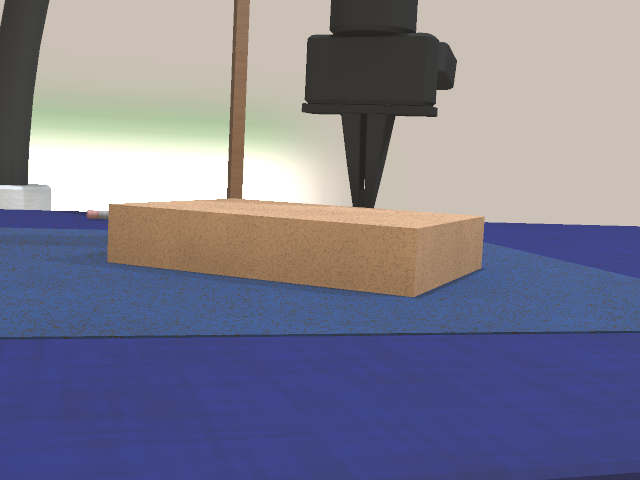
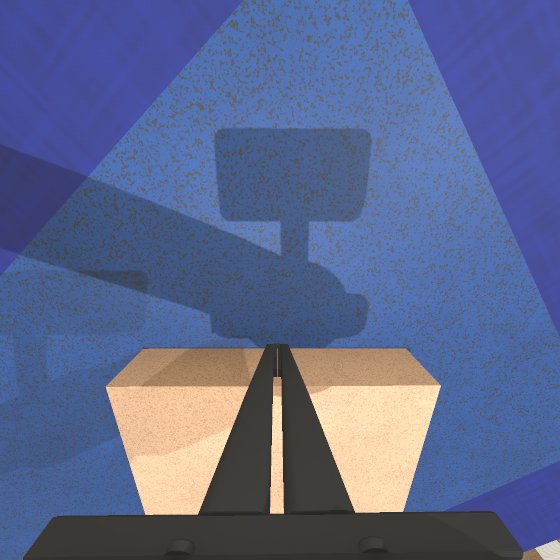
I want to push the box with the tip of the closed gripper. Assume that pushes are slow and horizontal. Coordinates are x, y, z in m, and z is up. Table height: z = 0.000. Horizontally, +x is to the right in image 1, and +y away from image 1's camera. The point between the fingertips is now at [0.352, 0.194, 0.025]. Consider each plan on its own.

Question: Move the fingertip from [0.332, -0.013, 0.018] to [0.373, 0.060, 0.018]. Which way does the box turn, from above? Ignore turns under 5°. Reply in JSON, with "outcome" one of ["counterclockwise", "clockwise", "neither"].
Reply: {"outcome": "counterclockwise"}

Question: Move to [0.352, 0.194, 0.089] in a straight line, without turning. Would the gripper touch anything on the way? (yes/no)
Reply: no

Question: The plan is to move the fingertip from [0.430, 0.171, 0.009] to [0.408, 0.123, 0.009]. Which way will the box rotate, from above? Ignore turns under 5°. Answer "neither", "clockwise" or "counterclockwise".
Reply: clockwise

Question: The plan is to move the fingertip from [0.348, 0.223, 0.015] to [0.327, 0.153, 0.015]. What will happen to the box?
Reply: It slides along with almost no turn.

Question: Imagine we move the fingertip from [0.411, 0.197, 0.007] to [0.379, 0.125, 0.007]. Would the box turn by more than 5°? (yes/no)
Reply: yes

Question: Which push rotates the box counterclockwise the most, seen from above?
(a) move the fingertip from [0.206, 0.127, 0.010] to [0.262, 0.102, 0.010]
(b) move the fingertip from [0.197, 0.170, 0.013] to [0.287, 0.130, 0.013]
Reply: (a)

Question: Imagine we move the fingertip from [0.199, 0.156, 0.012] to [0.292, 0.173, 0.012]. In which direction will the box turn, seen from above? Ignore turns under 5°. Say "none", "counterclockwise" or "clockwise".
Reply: clockwise

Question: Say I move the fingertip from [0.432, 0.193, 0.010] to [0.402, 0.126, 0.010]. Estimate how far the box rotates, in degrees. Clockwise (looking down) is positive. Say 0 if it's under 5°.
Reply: 11

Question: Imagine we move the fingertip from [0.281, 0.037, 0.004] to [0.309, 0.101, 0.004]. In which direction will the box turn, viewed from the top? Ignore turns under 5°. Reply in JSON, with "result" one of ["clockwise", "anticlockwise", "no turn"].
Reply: {"result": "no turn"}

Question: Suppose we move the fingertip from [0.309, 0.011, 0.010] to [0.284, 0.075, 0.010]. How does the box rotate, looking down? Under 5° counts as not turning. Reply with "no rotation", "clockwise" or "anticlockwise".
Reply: clockwise
